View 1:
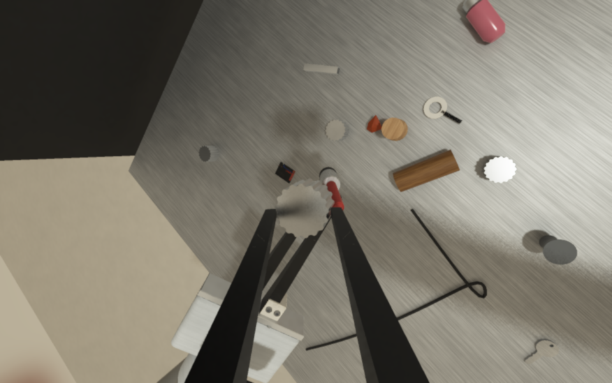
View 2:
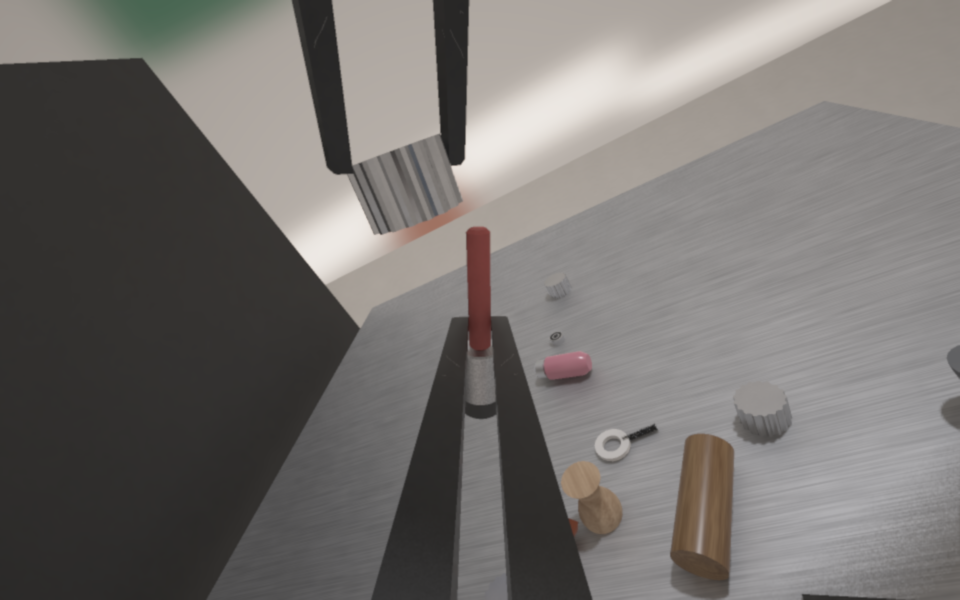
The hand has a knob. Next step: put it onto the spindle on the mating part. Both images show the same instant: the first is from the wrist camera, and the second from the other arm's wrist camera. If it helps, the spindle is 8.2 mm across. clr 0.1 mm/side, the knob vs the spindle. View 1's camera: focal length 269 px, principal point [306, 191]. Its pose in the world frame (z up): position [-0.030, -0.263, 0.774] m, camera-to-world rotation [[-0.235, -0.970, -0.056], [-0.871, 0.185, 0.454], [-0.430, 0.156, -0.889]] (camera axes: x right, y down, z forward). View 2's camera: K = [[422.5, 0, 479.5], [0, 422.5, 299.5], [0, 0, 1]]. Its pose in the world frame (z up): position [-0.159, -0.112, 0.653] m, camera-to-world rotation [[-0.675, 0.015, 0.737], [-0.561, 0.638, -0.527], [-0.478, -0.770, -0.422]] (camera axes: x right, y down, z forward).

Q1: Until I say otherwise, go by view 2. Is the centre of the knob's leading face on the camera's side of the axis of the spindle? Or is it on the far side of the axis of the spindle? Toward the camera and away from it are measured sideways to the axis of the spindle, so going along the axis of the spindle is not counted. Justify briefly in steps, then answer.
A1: View 2: leading end at [418, 216], spindle at [477, 228]
View 1: leading end at [309, 202], spindle at [338, 208]
Let g be the gap along the axis, d the offset away from view 2's camera, and s the offset to the right in view 2
s ≈ -19.1 mm
In view 2 it looks 4.2 mm out along the axis: 0.97 g + 0.23 d + 0.02 s = 4.2
In view 1 it looks -8.1 mm out along the axis: 0.42 g - 0.64 d + 0.64 s = -8.1
Solving: g = 5.4 mm, d = -2.9 mm
Answer: camera's side

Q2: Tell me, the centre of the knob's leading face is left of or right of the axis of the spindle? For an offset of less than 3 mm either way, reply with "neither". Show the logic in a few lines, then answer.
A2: Leading end at [418, 216], spindle at [477, 228]
Gap along the axis ≈ 5.3 mm
Pushed straight on, it lands at [419, 232]
Its miss has a component of 58.5 px left
Scale that way ≈ 3.06 px/mm
Offset = 58.5 / 3.06 = 19.1 mm
Answer: left

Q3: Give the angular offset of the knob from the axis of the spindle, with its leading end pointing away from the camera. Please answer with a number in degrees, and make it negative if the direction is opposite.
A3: -2

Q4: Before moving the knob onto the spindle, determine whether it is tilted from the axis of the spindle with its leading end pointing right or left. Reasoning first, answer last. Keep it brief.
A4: Leading end at [418, 216]
20 mm back along its center line: [393, 153]
If it were straight, that would be at [413, 149]
The difference has a component of 20.6 px left
At about 3.36 px/mm, that's 20.6 / 3.36 = 6.1 mm
Its rear end leans asin(6.1 / 20) = 18° that way, so its leading end points right
Answer: right
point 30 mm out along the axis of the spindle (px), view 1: [345, 230]
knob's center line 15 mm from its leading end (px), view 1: [303, 208]
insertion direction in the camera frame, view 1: [-0.01, -0.35, 0.94]
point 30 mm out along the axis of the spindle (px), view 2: [476, 130]
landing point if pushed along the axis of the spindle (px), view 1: [309, 199]
